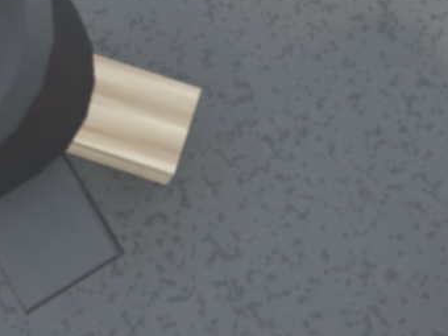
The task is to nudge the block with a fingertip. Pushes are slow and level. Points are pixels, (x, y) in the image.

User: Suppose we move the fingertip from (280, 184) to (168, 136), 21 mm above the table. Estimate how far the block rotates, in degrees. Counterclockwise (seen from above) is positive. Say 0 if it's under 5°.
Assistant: 0
